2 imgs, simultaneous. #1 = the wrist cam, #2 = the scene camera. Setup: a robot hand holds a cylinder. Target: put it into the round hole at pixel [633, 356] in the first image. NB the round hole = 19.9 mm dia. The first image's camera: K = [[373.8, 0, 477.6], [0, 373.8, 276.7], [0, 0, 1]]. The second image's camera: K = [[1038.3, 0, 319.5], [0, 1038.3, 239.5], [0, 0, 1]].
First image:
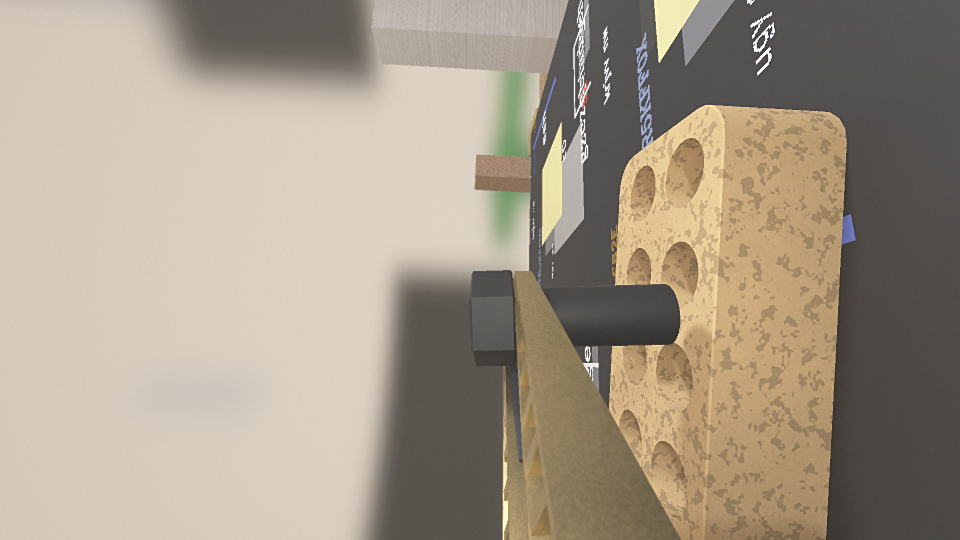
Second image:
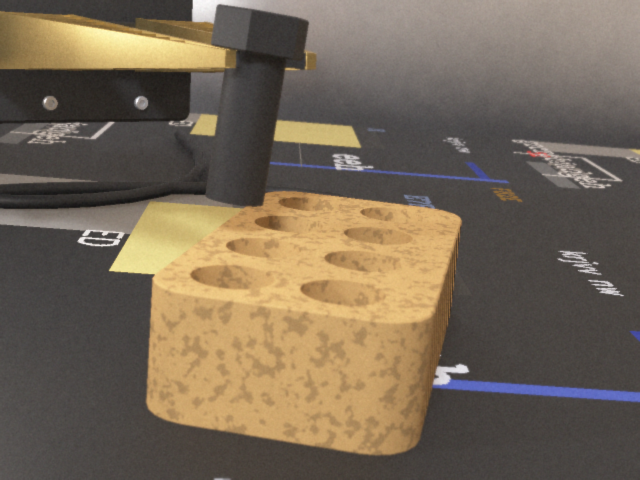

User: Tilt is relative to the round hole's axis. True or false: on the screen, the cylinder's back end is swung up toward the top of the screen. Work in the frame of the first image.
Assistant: False

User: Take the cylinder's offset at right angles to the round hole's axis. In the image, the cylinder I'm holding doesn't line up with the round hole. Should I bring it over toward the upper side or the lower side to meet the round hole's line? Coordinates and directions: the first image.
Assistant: lower

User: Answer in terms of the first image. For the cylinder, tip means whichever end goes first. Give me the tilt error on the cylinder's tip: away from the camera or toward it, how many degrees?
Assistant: Toward the camera, 5°

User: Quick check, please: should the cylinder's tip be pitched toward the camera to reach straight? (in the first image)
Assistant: No

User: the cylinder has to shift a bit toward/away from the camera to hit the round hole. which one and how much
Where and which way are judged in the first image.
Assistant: away, 40.5 mm

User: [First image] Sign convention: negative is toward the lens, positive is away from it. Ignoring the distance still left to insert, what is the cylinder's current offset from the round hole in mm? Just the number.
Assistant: -40.5

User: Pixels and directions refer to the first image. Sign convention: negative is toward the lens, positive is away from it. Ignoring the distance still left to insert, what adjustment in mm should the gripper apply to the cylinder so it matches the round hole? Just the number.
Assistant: 40.5
